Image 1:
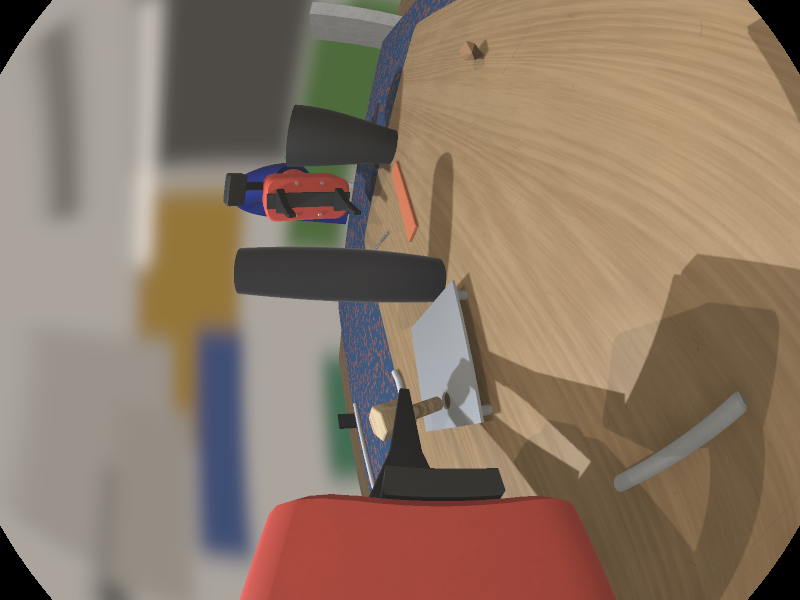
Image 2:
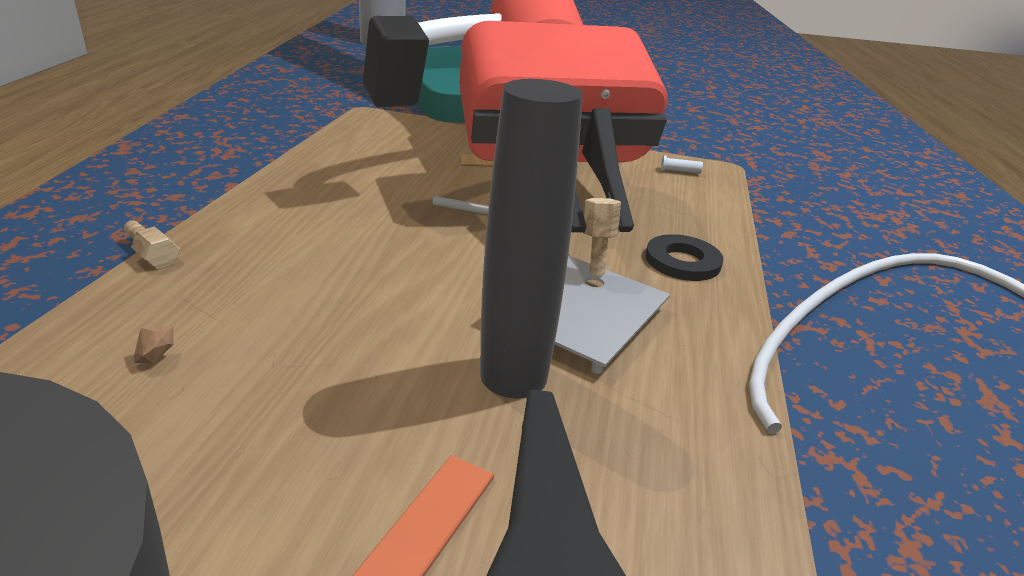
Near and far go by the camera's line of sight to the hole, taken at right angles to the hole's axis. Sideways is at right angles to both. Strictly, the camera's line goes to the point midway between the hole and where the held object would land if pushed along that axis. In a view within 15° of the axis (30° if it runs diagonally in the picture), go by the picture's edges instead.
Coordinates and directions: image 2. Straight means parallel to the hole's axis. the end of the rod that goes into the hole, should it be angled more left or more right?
left
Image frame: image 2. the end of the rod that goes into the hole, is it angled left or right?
right
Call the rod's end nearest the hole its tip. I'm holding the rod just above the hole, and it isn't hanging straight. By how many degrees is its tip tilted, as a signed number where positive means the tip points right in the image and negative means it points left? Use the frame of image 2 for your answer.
5°
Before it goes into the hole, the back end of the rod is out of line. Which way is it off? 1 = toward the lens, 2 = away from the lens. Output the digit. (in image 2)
2
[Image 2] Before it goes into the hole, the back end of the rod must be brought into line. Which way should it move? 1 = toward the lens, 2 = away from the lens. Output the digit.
1
